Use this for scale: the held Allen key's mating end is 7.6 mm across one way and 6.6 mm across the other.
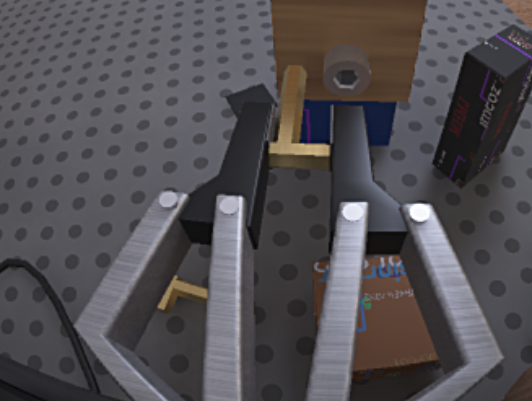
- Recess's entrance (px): [346, 79]
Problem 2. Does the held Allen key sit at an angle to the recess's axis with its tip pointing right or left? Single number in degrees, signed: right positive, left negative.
+0.9
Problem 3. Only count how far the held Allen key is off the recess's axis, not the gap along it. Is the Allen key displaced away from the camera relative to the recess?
No
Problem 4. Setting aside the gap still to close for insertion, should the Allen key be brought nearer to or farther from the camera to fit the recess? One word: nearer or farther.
farther
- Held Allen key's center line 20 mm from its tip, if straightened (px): [290, 114]
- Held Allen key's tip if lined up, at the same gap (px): [346, 84]
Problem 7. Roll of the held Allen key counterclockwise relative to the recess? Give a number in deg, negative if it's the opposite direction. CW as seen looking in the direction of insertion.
+0.4
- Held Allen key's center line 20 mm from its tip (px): [289, 114]
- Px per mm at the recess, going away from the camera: 2.2
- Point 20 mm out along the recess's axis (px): [347, 121]
